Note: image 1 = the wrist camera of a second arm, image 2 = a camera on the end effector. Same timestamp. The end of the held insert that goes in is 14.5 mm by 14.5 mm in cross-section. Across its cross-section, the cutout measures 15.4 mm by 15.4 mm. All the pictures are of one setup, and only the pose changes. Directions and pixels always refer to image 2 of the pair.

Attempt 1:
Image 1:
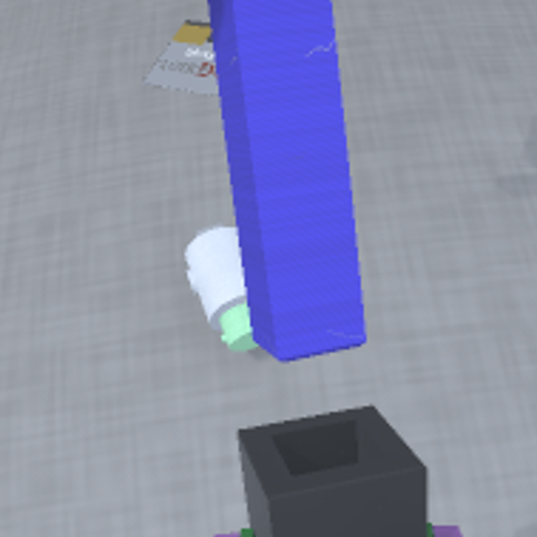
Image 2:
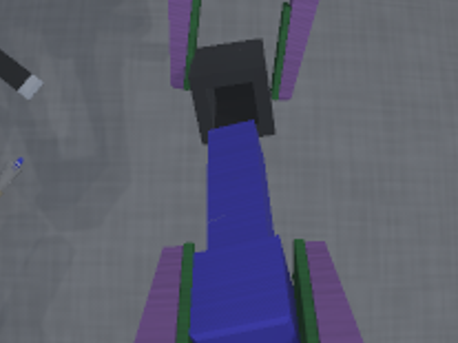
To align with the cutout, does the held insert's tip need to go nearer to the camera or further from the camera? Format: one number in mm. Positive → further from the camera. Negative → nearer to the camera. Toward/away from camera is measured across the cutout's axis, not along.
-6

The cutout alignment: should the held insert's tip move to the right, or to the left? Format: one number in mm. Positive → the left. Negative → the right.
1
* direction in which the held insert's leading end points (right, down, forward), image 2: [-0.06, -0.63, 0.77]

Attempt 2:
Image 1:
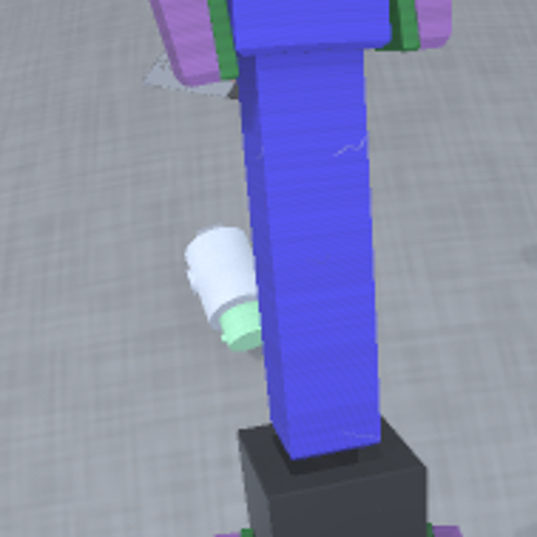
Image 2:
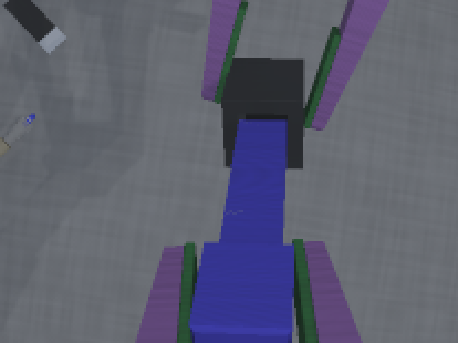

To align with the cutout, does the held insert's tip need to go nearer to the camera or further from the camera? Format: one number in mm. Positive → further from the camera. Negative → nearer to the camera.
0

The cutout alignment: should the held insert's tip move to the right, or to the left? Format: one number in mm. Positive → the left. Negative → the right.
0
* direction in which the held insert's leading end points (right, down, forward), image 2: [0.06, -0.65, 0.76]

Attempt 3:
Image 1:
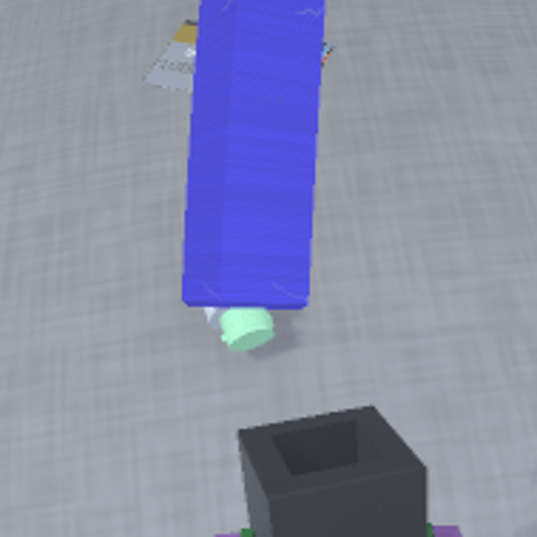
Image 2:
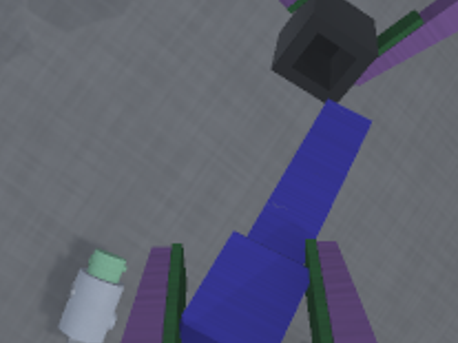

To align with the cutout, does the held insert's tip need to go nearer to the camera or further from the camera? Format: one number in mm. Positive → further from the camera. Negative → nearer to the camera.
-9

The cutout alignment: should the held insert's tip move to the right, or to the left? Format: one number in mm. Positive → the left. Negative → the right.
7
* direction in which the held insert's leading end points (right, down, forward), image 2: [0.40, -0.69, 0.60]

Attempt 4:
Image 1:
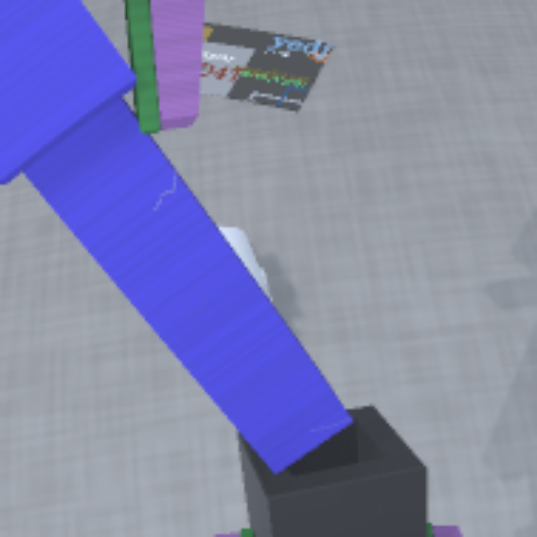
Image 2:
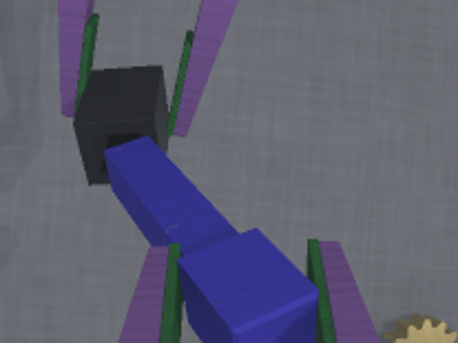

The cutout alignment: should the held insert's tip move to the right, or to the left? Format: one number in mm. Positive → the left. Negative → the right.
3
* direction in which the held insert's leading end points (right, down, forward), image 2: [-0.51, -0.53, 0.68]

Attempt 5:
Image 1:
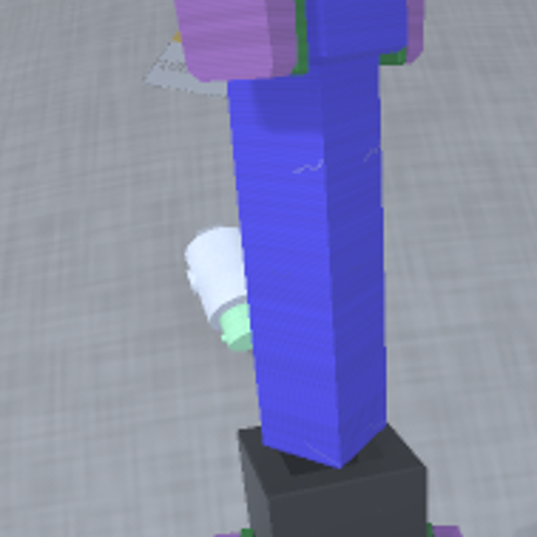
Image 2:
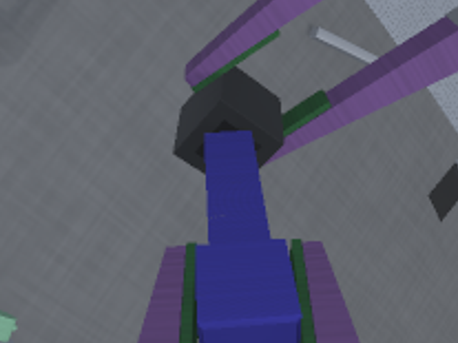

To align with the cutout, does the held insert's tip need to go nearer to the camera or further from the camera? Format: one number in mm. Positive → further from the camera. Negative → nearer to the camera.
0

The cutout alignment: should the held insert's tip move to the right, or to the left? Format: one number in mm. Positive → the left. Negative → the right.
0
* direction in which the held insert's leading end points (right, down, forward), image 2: [-0.09, -0.60, 0.80]

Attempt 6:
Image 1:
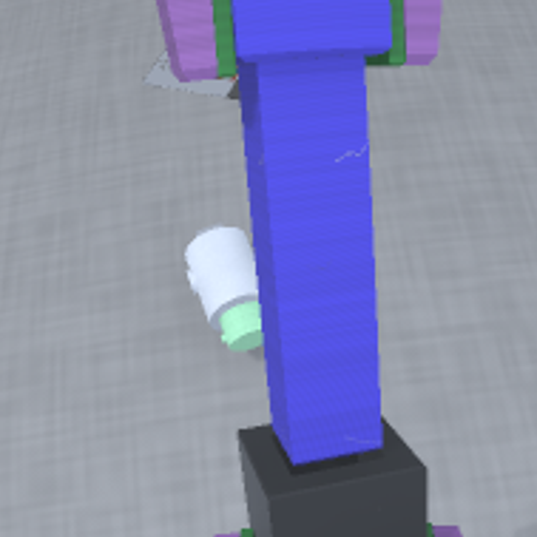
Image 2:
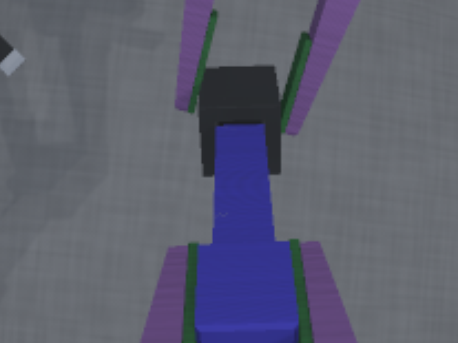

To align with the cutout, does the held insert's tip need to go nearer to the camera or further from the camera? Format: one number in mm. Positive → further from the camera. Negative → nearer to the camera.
0

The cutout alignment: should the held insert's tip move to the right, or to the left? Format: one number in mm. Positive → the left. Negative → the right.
0
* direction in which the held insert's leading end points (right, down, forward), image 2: [-0.04, -0.63, 0.78]
